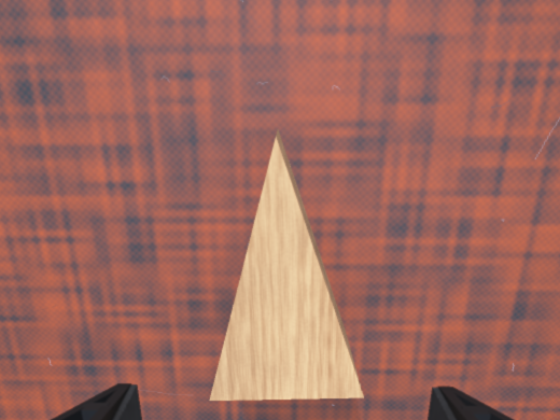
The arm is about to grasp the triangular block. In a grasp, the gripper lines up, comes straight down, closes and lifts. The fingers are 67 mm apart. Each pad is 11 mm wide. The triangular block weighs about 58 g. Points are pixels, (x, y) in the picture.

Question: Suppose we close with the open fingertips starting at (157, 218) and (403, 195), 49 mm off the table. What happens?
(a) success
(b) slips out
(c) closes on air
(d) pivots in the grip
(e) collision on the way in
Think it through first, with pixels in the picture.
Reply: Way in: clear.
Between the pads: nothing. They close 5 mm short of it.
Answer: c
